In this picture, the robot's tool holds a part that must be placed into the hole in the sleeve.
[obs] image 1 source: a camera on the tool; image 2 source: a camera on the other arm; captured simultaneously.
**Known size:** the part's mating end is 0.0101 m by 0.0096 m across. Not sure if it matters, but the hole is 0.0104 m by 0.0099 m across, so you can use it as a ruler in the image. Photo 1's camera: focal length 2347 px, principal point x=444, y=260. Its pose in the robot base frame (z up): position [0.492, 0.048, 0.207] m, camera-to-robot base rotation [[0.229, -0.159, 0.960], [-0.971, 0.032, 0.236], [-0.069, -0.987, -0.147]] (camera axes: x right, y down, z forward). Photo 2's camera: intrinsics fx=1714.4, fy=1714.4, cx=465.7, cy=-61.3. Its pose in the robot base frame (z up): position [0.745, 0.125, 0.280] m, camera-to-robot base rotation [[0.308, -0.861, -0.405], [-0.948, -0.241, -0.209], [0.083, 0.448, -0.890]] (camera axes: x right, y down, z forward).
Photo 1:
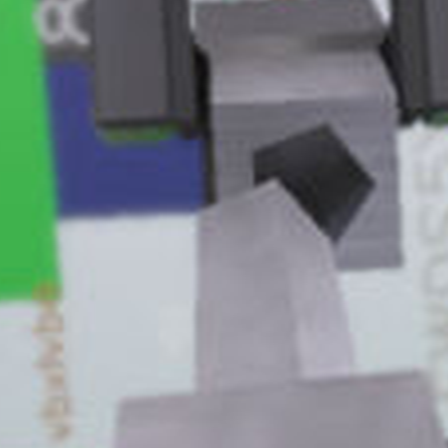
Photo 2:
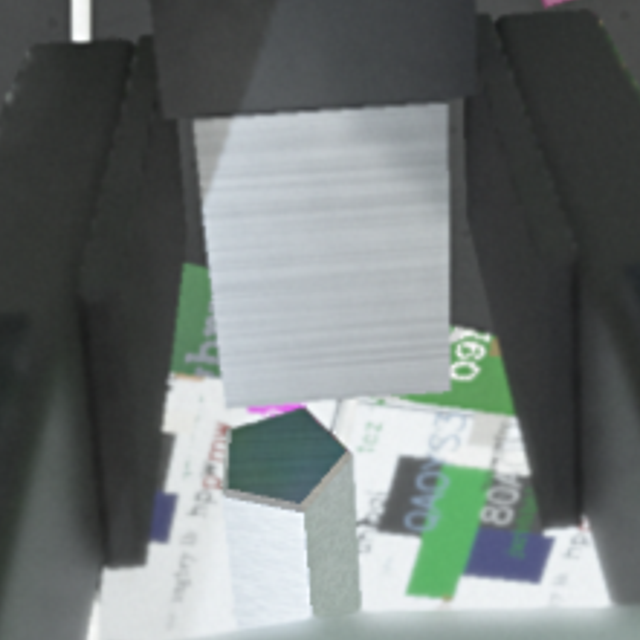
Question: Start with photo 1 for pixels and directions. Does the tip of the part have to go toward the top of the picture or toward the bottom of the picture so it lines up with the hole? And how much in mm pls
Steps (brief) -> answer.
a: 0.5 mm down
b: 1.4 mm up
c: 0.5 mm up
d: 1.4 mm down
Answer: Tip at x=258, y=246, hole at x=309, y=187
Gap along the axis ≈ 14.2 mm
Pushed straight in, it lands at x=254, y=205
Its miss has a component of 17.0 px toward the bottom of the picture
Scale that way ≈ 12.31 px/mm
Offset = 17.0 / 12.31 = 1.4 mm
Answer: b
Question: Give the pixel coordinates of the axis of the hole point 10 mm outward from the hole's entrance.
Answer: x=314, y=215
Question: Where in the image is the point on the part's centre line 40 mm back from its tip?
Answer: x=274, y=406
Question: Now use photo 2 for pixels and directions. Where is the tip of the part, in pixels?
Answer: x=281, y=455
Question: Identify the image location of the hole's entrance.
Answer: x=333, y=322
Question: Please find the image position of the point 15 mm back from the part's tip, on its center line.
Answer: x=292, y=586
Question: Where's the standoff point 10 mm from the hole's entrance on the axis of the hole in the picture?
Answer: x=339, y=423
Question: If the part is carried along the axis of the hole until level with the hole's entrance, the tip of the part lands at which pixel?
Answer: x=269, y=314
